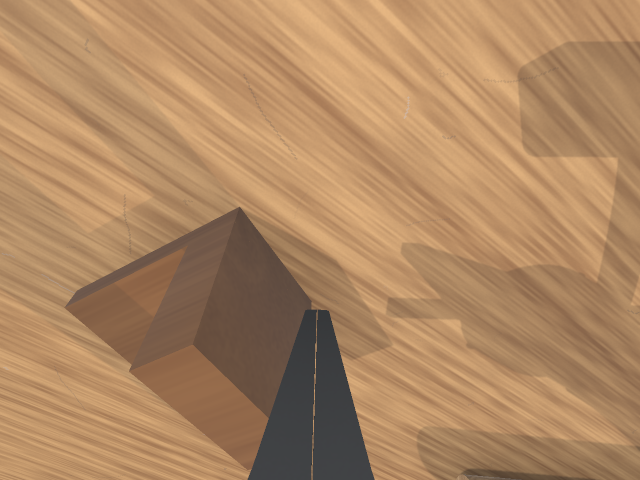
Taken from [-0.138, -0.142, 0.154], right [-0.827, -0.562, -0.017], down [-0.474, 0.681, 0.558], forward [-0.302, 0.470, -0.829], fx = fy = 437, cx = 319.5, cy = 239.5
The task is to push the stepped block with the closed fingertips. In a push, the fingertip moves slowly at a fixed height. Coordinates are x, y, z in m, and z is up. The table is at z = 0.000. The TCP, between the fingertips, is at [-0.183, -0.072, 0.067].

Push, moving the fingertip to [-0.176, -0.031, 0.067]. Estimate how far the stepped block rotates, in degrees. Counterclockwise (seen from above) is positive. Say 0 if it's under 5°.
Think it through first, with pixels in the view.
The push goes from [317, 314] to [224, 385].
In the view, it goes mostly left.
The center of mass is at [216, 322]. Projected to the push's height, it's at [190, 409].
The push's line passes through the center of mass.
Pushing left, through the center of mass, slides it with almost no turn.
Answer: 0

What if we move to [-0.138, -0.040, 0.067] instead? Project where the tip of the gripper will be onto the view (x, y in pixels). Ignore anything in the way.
[115, 314]
